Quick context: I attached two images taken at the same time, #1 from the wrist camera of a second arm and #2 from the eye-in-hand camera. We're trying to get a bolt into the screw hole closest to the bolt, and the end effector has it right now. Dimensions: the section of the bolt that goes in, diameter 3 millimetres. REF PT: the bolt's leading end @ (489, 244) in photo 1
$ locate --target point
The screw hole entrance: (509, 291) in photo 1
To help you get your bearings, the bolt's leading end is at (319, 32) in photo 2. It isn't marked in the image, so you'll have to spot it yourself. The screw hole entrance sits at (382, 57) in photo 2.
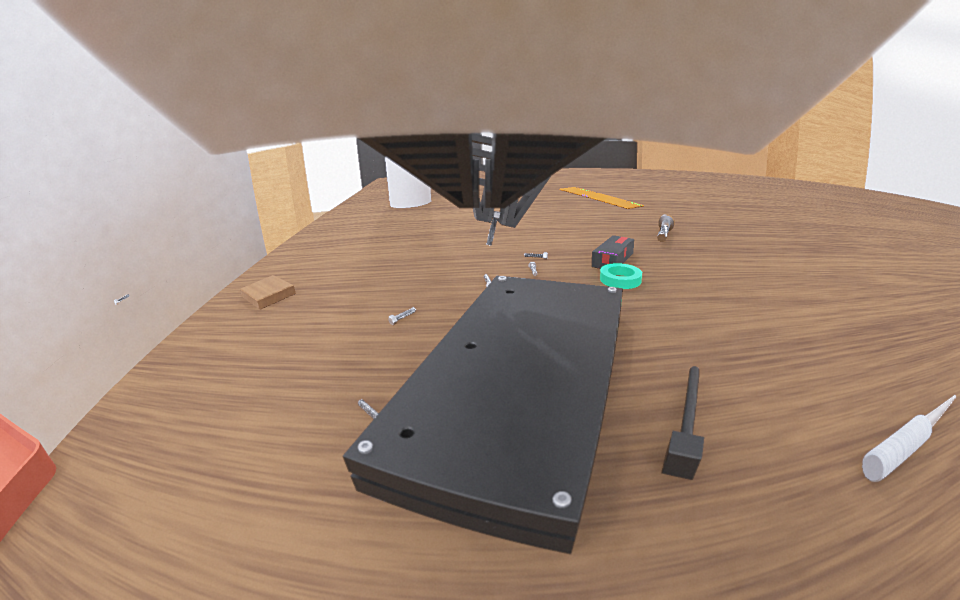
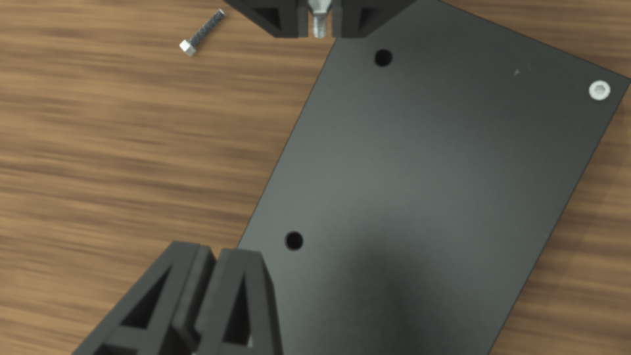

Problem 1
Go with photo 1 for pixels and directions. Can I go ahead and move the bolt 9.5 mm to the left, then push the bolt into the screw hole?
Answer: Not yet. That move goes the wrong way. Swing the bolt's top 15° to the left and 9° toward the viewer, pivoting on its tip. Shift the bolt 9.5 mm to the right. Then slide it straight in.
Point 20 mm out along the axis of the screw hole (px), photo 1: (508, 254)
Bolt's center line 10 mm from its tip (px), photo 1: (493, 225)
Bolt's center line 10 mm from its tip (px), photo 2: (319, 14)
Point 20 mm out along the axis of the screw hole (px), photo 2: (366, 38)
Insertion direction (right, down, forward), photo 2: [0.28, 0.04, 0.96]
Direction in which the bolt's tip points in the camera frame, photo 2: [0.00, 0.16, 0.99]
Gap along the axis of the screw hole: 25.8 mm
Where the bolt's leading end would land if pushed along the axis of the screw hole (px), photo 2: (347, 56)
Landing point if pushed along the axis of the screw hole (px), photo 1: (491, 292)

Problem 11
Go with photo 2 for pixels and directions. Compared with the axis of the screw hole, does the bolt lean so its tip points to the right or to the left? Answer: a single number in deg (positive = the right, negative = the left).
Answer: -16
